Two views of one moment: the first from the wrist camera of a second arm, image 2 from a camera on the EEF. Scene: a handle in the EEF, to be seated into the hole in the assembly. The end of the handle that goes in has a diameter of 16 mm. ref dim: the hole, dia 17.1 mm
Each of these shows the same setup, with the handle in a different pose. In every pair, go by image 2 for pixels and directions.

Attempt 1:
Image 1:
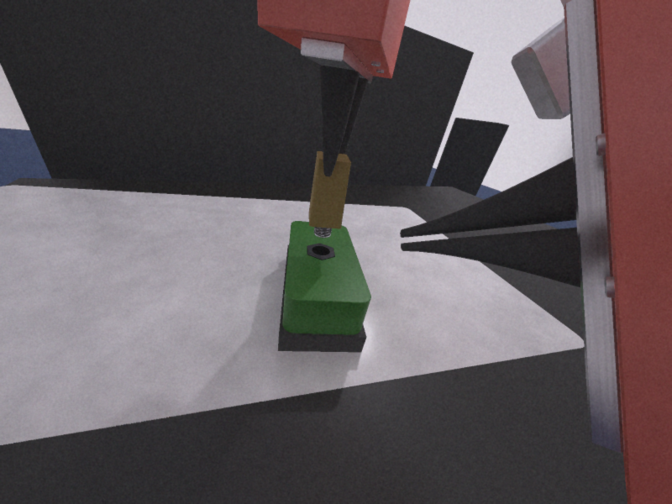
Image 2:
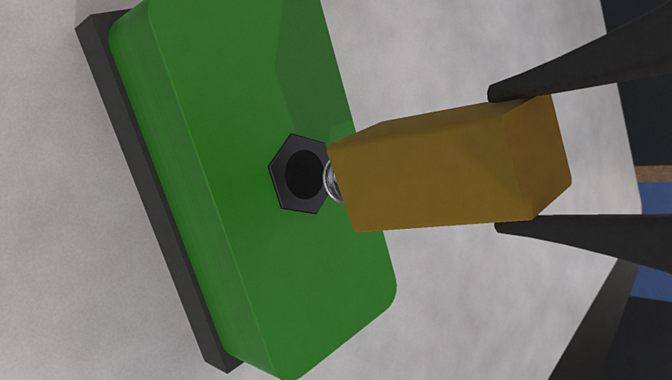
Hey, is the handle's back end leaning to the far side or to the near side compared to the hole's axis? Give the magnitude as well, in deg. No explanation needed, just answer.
0°

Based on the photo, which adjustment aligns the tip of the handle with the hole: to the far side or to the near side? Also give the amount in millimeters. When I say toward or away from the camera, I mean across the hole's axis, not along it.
1 mm to the near side

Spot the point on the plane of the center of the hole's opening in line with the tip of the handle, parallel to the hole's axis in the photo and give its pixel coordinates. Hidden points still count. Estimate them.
(308,179)

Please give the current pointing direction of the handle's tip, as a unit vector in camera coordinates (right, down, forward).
[-0.65, 0.07, 0.76]

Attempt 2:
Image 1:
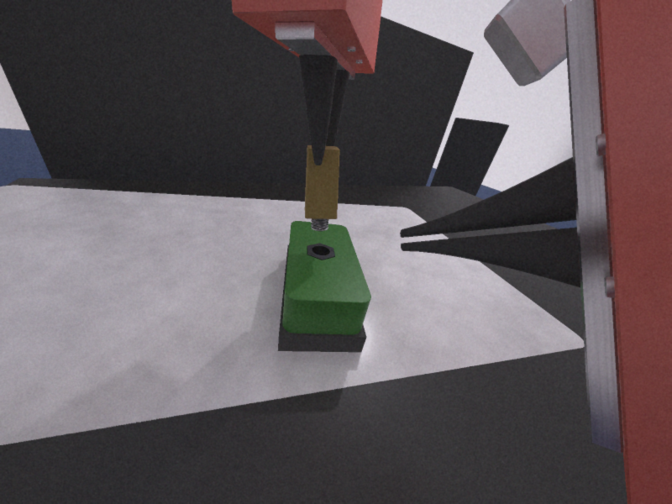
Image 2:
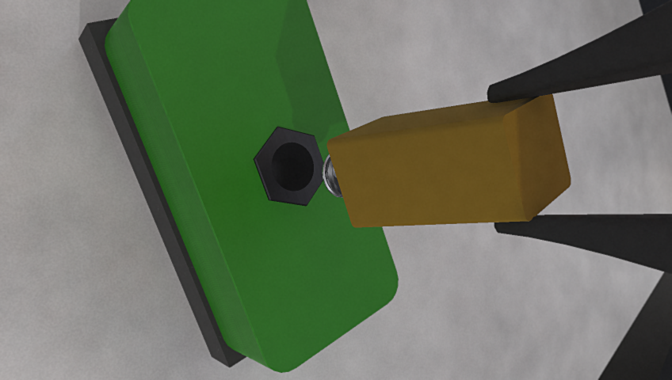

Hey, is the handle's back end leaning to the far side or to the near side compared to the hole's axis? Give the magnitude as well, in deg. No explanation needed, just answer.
5° to the far side

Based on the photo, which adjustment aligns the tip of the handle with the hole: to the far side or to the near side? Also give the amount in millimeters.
5 mm to the near side

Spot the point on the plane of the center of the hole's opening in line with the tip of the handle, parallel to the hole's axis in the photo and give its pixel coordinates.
(306,177)

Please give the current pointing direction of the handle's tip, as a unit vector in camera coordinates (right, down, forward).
[-0.65, 0.04, 0.76]

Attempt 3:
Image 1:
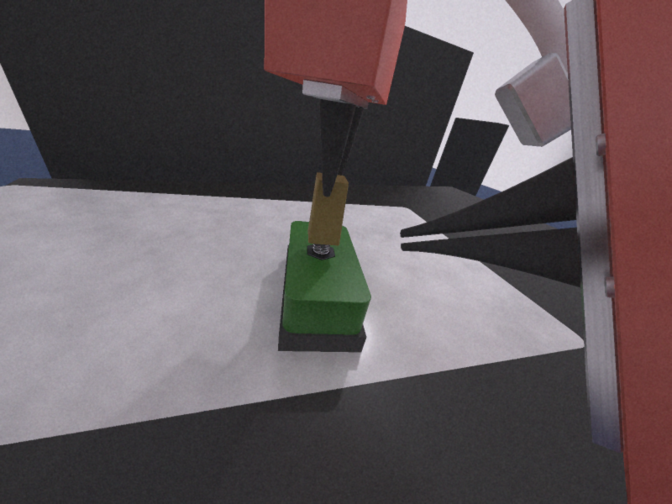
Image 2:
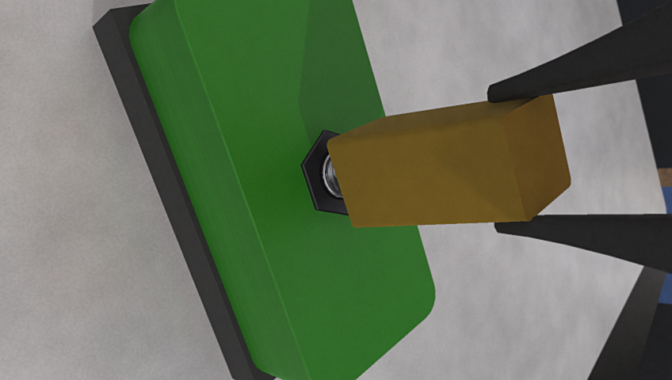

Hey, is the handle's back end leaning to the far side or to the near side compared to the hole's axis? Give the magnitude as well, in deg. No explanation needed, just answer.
0°

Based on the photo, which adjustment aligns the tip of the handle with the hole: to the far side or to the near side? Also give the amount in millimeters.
0 mm

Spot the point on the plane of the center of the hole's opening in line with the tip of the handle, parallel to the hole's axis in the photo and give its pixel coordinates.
(339,173)

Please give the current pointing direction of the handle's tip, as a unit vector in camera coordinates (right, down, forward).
[-0.65, 0.04, 0.76]

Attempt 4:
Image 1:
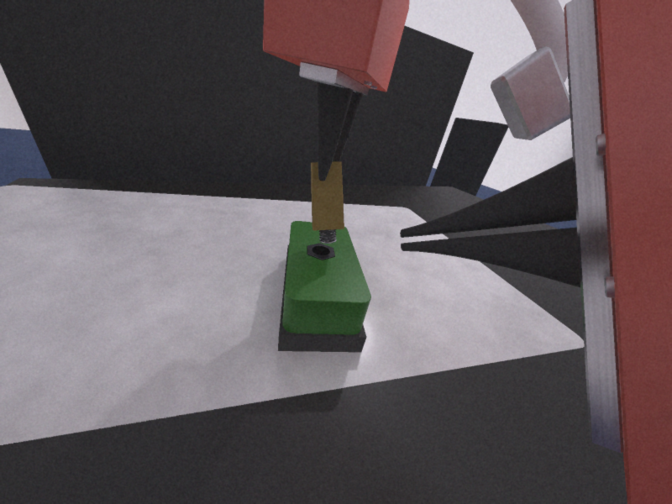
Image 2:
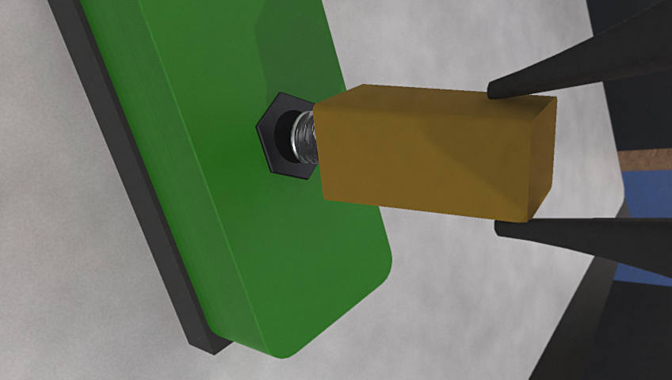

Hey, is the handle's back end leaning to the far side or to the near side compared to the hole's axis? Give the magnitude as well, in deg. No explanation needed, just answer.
11° to the far side

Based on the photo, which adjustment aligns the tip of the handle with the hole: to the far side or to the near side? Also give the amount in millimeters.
5 mm to the far side

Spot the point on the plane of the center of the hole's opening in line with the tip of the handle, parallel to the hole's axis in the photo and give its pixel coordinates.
(283,139)

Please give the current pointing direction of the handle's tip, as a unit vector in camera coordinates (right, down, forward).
[-0.83, -0.13, 0.55]

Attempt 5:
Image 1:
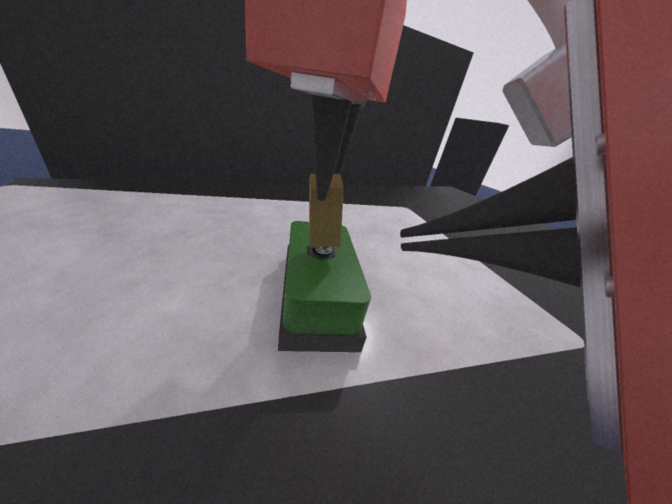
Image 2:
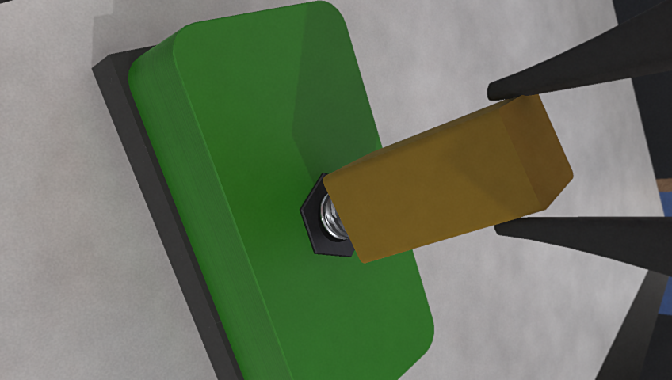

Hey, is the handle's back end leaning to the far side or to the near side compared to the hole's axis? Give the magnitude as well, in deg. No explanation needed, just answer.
2° to the far side

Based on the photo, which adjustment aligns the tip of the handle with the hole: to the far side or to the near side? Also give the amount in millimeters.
3 mm to the far side

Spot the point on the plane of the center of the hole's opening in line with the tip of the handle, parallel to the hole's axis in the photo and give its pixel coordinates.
(332,215)

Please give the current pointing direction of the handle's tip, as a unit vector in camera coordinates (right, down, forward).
[-0.66, 0.27, 0.70]
